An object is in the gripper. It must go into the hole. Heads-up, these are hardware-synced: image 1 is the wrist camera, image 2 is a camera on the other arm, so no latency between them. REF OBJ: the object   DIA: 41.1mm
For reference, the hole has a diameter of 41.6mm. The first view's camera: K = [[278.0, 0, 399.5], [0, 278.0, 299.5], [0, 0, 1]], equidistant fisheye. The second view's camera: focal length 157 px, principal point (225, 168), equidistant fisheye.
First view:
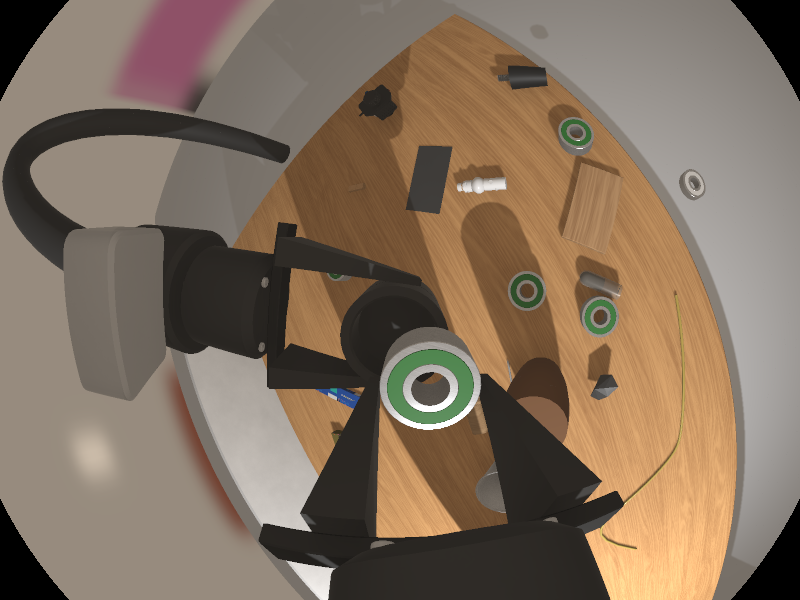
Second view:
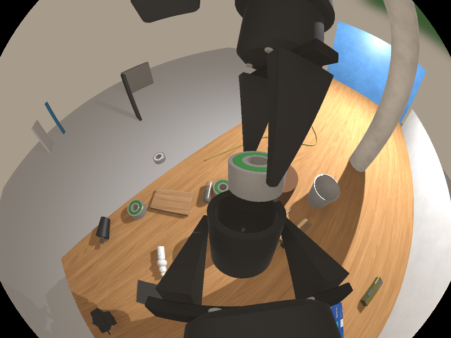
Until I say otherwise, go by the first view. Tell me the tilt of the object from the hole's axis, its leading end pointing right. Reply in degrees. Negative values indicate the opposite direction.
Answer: 0.5

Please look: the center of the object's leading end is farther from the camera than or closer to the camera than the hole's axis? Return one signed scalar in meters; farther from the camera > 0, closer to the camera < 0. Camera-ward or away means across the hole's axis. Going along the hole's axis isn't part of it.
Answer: 0.0111

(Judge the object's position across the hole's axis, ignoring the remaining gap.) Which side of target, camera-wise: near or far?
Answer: Far.

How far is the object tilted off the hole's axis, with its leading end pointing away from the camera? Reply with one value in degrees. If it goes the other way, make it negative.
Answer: 0.4

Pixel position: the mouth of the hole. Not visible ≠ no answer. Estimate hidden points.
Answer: (394, 340)

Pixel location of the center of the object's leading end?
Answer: (428, 369)

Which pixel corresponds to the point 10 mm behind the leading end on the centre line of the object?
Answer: (429, 379)

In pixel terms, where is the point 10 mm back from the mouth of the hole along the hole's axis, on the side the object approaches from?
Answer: (392, 348)

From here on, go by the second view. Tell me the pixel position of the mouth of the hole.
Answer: (247, 208)

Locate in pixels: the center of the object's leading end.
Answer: (255, 184)

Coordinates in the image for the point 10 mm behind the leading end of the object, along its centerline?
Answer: (257, 172)

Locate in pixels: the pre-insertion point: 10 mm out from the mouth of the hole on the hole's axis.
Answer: (248, 196)

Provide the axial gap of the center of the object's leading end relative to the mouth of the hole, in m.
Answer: 0.0076

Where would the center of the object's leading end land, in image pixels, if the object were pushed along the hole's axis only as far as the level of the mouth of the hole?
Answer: (254, 193)

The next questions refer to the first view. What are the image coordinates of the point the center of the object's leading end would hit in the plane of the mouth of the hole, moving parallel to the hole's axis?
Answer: (427, 362)

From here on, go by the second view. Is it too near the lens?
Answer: No

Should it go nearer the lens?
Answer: Yes
